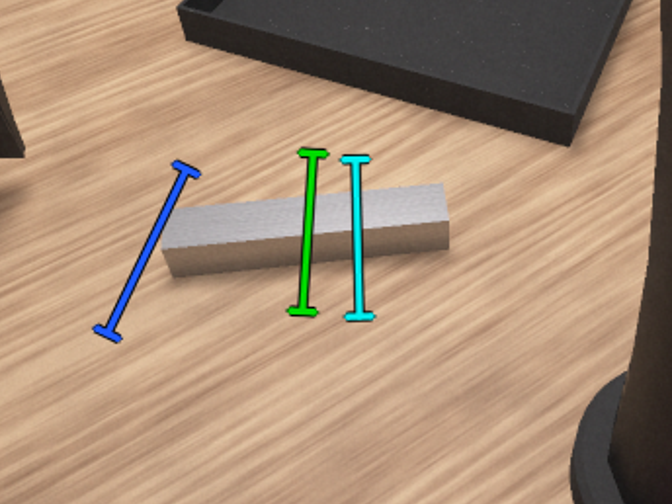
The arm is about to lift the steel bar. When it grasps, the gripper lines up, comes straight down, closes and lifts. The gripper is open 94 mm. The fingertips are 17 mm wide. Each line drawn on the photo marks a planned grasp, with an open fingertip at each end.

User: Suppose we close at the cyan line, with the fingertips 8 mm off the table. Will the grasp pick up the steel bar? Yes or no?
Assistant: Yes
